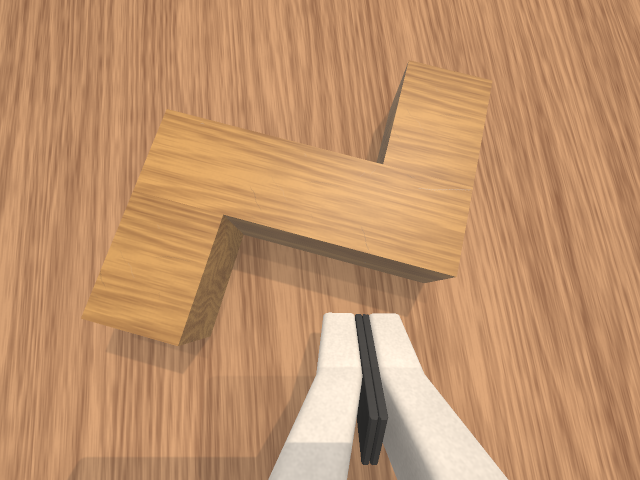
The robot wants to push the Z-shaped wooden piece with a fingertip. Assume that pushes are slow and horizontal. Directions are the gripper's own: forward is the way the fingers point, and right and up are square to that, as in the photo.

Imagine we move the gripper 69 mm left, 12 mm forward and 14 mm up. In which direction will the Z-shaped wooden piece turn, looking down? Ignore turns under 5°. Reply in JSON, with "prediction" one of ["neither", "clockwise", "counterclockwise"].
{"prediction": "clockwise"}

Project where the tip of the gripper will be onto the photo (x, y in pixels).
(148, 275)

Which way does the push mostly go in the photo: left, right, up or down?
left

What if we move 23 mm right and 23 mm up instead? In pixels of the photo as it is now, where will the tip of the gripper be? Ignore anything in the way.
(445, 281)

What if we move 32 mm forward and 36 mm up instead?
(357, 194)

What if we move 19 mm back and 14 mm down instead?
(361, 419)

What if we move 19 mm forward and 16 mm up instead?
(357, 262)
